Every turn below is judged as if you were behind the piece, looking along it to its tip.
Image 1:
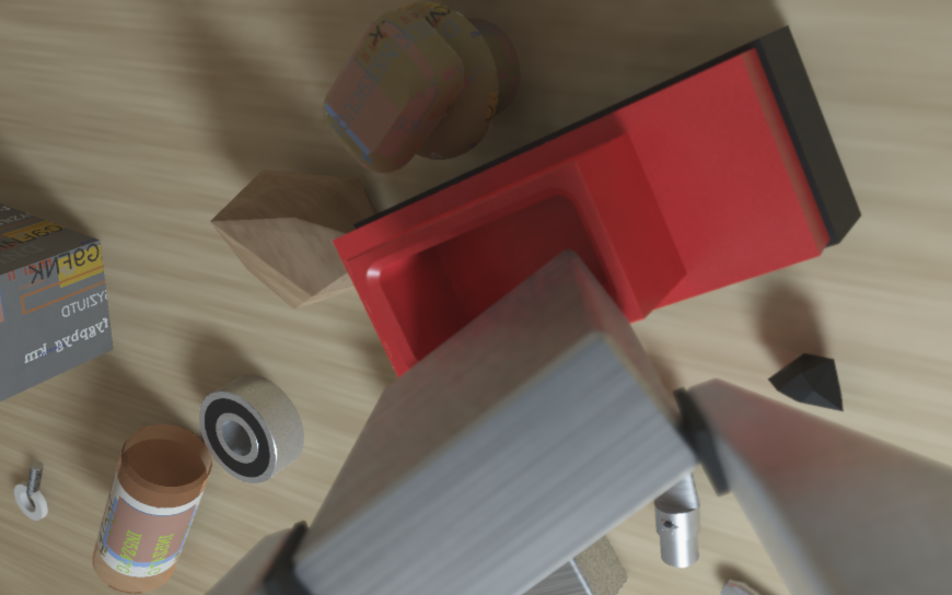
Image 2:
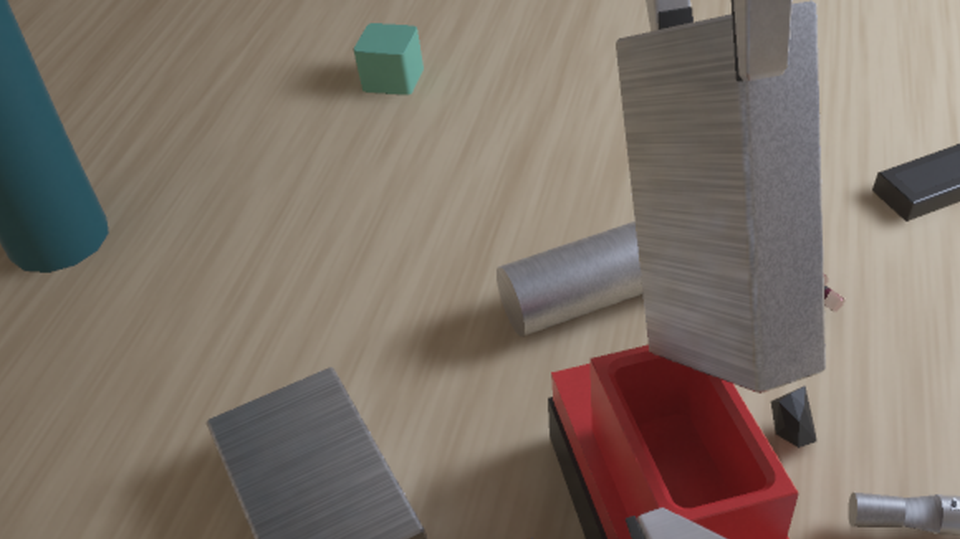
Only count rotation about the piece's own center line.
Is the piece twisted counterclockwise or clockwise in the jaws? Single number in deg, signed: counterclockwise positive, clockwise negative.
18
